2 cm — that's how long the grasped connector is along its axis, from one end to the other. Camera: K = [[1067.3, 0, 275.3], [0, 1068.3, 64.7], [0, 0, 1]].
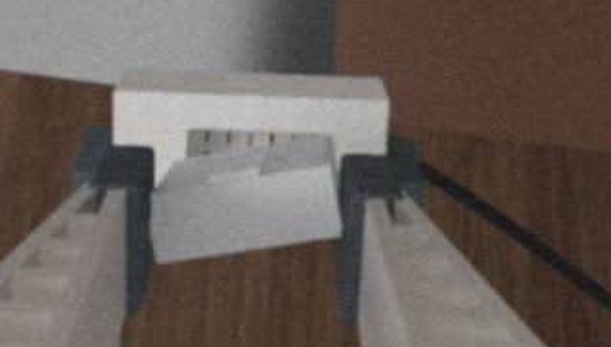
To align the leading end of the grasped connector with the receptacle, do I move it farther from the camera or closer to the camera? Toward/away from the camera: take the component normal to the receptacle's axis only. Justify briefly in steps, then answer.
Leading end at (256,177), receptacle at (260,158)
Gap along the axis ≈ 19.1 mm
Pushed straight in, it lands at (257,140)
Its miss has a component of 17.5 px closer to the camera
Scale that way ≈ 4.98 px/mm
Offset = 17.5 / 4.98 = 3.5 mm
=> Farther
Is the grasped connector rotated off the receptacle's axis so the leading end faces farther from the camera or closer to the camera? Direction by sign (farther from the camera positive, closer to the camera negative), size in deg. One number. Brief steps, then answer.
Leading end at (256,177)
10 mm back along its center line: (249,195)
If it were straight, that would be at (256,199)
The difference has a component of 3.7 px closer to the camera
At about 5.72 px/mm, that's 3.7 / 5.72 = 0.6 mm
Its back end leans asin(0.6 / 10) = 3° that way, so its leading end points farther from the camera
=> +3
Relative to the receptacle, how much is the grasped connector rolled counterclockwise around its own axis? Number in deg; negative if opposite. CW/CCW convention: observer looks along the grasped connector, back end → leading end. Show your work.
Across its leading end, its midline runs from (177,190) to (337,164)
Matched to the receptacle, that would run from (175,171) to (338,183)
So it's rolled about 14° counterclockwise
=> +14
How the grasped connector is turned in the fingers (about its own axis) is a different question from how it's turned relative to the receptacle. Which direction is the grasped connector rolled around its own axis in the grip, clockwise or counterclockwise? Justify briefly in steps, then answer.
Across its leading end, its midline runs from (177,190) to (337,164)
Square in the fingers, that would run from (175,171) to (338,183)
So it's rolled about 14° counterclockwise
=> Counterclockwise
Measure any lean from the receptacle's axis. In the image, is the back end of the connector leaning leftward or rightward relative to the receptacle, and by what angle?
Leftward, 6°
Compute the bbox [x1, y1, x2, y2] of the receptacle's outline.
[185, 127, 336, 188]
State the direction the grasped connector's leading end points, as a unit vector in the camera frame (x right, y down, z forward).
[0.10, -0.20, 0.98]
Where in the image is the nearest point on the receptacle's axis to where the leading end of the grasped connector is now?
(260,196)
